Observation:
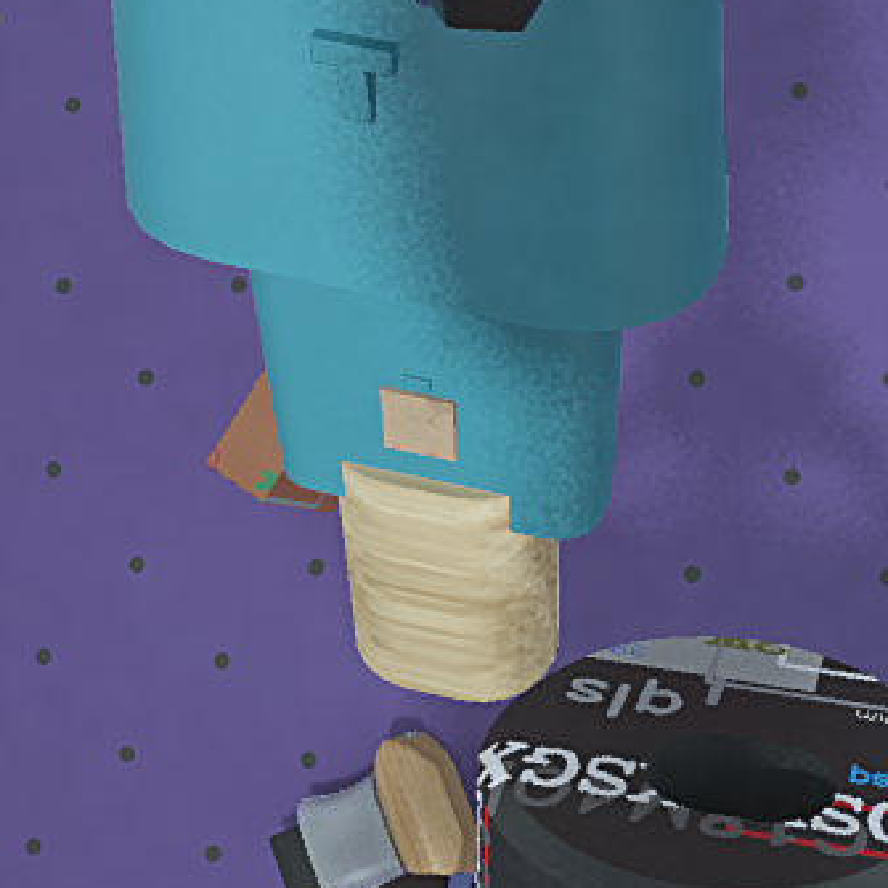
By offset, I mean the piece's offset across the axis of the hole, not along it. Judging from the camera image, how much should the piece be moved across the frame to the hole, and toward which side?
20.7 mm toward the right

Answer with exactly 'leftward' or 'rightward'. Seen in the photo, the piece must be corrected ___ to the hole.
rightward

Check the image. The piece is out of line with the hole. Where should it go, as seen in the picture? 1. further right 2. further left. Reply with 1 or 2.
1

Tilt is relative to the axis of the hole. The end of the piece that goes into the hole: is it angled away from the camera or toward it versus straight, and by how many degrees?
Away from the camera, 19°

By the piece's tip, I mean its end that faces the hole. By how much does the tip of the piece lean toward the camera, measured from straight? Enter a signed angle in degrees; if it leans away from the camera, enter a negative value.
-19°

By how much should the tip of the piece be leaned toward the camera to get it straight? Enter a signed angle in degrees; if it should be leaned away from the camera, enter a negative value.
19°
